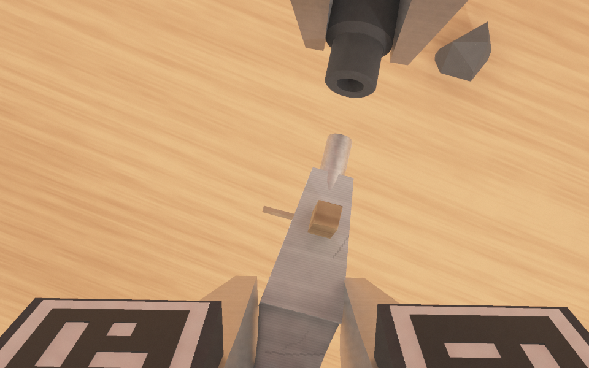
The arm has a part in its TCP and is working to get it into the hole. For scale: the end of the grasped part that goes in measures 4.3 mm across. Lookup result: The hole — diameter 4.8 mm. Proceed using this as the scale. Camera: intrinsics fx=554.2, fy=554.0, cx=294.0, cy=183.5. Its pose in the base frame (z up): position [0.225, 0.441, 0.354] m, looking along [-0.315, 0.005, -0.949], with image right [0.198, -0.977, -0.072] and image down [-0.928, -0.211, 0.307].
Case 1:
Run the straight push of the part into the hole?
Not yet. Swing the part's tail end 2° right, pivoting on its tip. Then guide it straight in.

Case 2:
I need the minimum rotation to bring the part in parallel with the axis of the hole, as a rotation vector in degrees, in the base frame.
[1, 0, 2]

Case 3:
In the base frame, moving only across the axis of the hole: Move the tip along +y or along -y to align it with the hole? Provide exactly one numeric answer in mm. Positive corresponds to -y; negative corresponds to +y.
0

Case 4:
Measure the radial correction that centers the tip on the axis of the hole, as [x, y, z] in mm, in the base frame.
[-0.1, 0.1, -0.1]

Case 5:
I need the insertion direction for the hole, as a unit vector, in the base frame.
[0.81, 0.00, -0.59]

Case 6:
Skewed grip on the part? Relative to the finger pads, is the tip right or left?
Right
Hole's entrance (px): x=349, y=86
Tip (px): x=340, y=139
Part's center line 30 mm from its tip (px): x=297, y=317
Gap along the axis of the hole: 10 mm
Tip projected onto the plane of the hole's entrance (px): x=350, y=85
